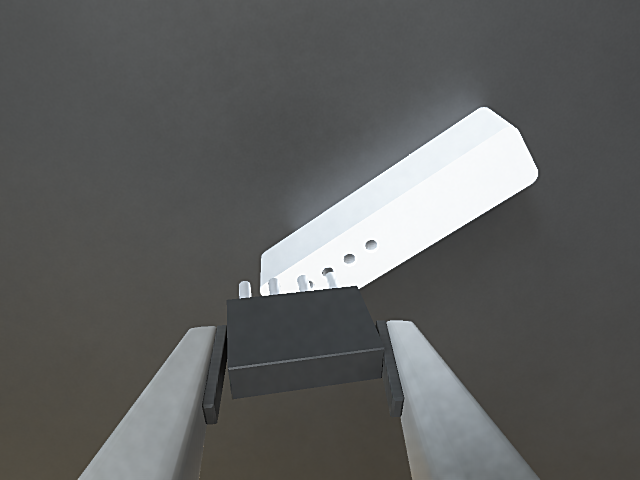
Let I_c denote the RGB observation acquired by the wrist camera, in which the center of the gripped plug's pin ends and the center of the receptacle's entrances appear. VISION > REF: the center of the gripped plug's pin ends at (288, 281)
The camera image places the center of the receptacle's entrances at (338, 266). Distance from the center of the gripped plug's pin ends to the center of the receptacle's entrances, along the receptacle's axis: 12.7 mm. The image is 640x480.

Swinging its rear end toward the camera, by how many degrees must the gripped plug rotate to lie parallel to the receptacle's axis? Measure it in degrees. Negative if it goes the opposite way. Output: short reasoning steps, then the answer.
Leading end at (288, 281)
30 mm back along its center line: (304, 355)
If it were straight, that would be at (292, 361)
The difference has a component of 3.3 px toward the camera
At about 3.23 px/mm, that's 3.3 / 3.23 = 1.0 mm
Its rear end leans asin(1.0 / 30) = 2° that way, so its leading end points away from the camera
Answer: -2
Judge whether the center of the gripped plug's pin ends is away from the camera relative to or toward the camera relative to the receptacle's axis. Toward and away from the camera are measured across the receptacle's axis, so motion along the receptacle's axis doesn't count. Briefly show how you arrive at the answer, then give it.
Leading end at (288, 281), receptacle at (338, 266)
Gap along the axis ≈ 12.7 mm
Pushed straight in, it lands at (286, 255)
Its miss has a component of 17.7 px toward the camera
Scale that way ≈ 2.71 px/mm
Offset = 17.7 / 2.71 = 6.5 mm
Answer: toward
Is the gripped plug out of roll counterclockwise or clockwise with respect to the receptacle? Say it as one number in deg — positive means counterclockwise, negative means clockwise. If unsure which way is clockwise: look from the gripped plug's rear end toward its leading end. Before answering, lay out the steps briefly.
Across its leading end, its midline runs from (239, 286) to (335, 276)
Matched to the receptacle, that would run from (250, 308) to (326, 253)
So it's rolled about 36° clockwise
Answer: -36
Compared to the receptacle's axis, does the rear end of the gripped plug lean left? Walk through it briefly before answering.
Leading end at (288, 281)
30 mm back along its center line: (304, 355)
If it were straight, that would be at (292, 361)
The difference has a component of 13.2 px right
At about 4.49 px/mm, that's 13.2 / 4.49 = 2.9 mm
Its rear end leans asin(2.9 / 30) = 6° that way, so its leading end points left
Answer: no
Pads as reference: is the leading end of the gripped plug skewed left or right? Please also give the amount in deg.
8 deg left
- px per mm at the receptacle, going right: 3.2
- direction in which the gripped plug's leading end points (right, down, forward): [-0.18, -0.48, 0.86]
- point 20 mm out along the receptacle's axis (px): (347, 308)
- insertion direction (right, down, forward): [-0.09, -0.52, 0.85]
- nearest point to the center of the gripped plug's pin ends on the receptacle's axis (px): (344, 292)
